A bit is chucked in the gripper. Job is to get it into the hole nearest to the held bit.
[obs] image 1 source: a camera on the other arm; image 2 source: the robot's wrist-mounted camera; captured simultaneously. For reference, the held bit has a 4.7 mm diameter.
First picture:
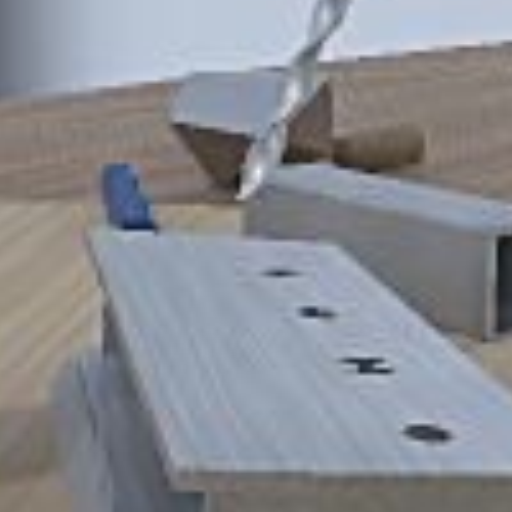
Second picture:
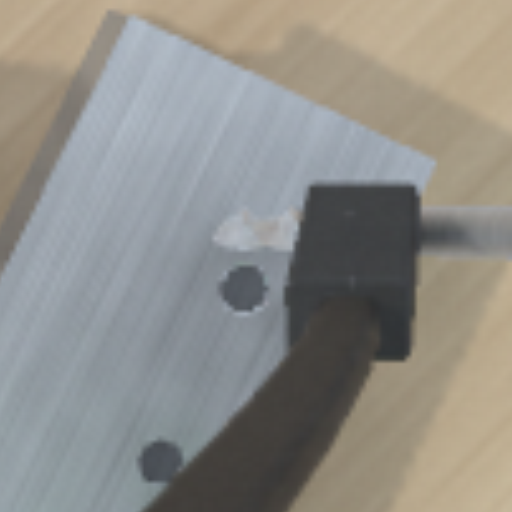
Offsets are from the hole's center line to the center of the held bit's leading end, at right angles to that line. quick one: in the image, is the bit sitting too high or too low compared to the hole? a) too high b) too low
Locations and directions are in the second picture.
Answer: a
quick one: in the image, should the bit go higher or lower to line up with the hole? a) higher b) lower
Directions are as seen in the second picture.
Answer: b
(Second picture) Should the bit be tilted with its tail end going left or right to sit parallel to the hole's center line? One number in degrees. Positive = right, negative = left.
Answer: -23.4
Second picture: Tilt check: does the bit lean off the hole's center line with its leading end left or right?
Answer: Left
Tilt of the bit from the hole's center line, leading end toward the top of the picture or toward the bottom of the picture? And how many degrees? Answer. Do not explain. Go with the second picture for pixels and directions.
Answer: Down, 0.9°
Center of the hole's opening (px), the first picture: x=279, y=272
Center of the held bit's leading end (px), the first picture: x=243, y=202
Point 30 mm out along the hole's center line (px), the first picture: x=304, y=52
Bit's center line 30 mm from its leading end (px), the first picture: x=330, y=9
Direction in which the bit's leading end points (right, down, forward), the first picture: [-0.39, 0.91, -0.15]
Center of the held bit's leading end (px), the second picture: x=229, y=228
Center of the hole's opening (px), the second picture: x=244, y=289
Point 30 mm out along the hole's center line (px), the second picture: x=256, y=306
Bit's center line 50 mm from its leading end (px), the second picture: x=471, y=232
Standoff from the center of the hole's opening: 8.3 mm
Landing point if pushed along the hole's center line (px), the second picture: x=227, y=226
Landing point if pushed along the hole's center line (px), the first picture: x=237, y=261
